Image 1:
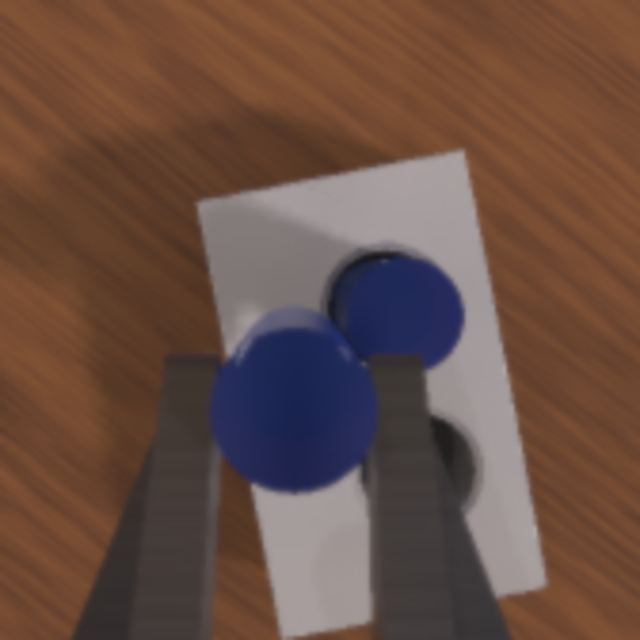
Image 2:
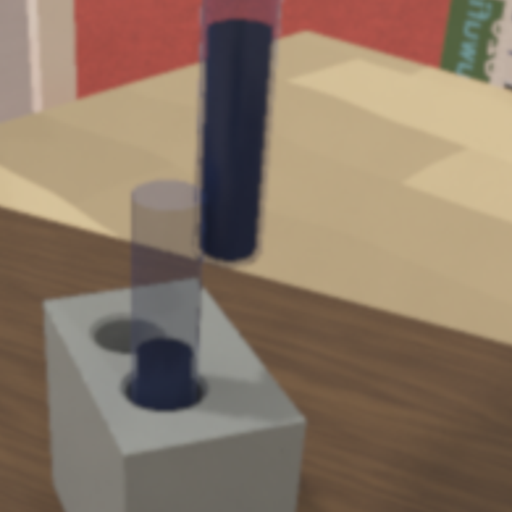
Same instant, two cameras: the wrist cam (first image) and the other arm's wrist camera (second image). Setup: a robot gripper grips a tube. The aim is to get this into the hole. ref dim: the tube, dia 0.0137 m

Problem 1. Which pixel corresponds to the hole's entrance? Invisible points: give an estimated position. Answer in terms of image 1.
[418, 472]
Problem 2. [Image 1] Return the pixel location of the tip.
[293, 361]
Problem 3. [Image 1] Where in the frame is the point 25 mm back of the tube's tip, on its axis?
[293, 373]
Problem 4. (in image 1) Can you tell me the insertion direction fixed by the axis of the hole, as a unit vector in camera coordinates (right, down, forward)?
[0.03, 0.10, 0.99]
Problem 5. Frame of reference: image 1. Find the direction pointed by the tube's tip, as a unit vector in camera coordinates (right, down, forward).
[0.03, 0.09, 1.00]
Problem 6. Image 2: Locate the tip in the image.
[227, 253]
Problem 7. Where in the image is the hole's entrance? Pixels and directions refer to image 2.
[130, 332]
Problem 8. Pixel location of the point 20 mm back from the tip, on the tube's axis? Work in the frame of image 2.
[232, 155]
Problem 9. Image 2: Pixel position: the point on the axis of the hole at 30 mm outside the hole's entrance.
[130, 205]
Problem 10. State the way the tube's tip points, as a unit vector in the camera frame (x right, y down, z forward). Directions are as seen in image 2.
[-0.01, 0.79, 0.62]
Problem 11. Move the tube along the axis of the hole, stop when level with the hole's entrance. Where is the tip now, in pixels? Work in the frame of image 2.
[220, 368]
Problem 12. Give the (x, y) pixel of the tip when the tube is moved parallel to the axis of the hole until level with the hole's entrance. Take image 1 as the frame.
[293, 351]
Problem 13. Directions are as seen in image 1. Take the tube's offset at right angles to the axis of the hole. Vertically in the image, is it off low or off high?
High
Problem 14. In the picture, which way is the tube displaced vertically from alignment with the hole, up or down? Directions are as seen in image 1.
Up
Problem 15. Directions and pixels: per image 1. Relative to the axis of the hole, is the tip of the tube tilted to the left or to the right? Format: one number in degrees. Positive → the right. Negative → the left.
0
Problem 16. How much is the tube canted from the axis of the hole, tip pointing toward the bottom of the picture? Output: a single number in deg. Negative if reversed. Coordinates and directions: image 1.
0
